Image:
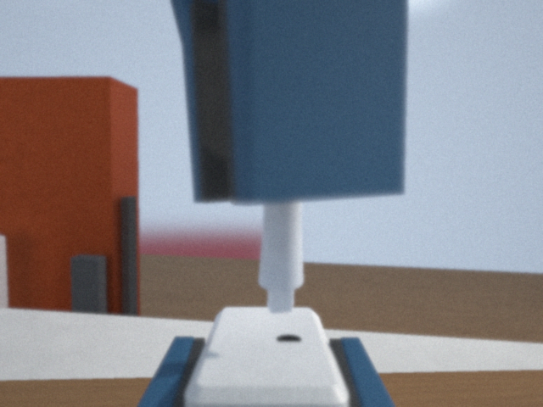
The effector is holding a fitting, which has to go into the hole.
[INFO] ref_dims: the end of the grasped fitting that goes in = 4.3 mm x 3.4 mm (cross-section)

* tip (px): (280, 308)
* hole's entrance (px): (288, 339)
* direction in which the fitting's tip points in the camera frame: [-0.01, 0.92, 0.39]
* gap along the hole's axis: 7.7 mm
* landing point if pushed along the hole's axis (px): (279, 352)
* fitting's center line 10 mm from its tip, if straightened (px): (280, 251)
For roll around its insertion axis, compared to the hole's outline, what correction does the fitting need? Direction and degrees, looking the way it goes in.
Clockwise 9°
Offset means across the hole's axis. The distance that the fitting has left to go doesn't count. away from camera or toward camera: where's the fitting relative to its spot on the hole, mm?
toward camera, 6.3 mm
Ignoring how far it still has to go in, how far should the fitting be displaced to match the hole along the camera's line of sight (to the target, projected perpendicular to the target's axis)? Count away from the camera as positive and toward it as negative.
+6.3 mm
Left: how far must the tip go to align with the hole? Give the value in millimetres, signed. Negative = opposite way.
-1.6
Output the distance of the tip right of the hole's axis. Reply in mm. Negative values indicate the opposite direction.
-1.6
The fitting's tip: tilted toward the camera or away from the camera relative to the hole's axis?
away
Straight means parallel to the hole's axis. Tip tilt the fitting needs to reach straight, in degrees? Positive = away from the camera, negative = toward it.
-21°
